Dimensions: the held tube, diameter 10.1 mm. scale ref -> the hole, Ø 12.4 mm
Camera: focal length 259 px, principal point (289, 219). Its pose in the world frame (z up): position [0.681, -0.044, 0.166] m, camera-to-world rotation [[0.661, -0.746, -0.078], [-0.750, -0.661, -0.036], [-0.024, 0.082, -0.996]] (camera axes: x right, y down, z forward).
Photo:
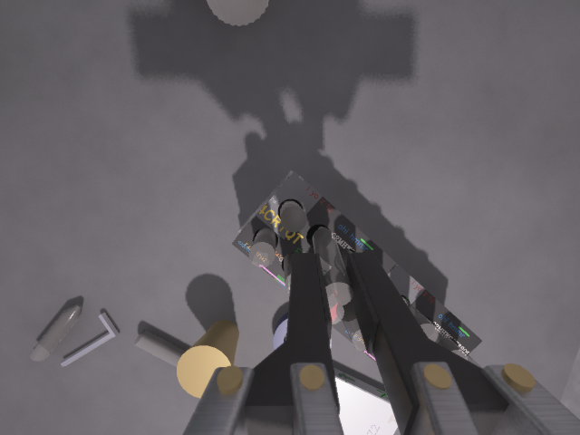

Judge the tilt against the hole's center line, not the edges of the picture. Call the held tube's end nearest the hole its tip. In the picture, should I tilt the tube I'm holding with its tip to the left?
Yes

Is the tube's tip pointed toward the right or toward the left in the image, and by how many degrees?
Toward the right, 2°

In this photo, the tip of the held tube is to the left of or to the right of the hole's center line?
Right

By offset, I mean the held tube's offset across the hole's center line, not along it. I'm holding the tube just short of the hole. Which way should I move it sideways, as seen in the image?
Left.

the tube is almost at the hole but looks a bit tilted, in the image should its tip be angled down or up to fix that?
its tip should be angled down.

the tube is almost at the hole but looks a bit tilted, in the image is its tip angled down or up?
its tip is angled up.

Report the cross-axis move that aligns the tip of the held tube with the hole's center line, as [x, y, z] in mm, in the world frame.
[-3.5, -2.0, -0.2]

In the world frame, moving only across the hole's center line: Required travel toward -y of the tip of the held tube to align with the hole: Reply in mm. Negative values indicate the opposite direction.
2

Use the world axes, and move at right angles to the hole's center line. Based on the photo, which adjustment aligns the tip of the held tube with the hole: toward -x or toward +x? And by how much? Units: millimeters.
3 mm -x

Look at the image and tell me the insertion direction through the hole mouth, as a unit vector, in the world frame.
[0.00, 0.09, -1.00]

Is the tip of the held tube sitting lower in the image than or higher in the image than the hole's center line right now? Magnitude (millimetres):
4 mm higher

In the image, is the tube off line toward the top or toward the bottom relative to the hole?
Toward the top

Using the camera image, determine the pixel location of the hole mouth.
(319, 236)

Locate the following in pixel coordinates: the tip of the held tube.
(321, 228)

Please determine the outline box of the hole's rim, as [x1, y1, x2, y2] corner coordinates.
[306, 224, 331, 249]

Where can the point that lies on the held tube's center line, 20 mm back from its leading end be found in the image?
(326, 251)

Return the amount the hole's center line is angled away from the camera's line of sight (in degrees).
15

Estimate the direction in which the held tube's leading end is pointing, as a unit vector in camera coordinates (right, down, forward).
[-0.01, -0.43, 0.90]

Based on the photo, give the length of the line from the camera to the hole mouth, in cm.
12.6 cm

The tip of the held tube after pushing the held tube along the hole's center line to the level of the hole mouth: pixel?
(321, 228)

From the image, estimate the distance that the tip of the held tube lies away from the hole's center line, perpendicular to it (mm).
4
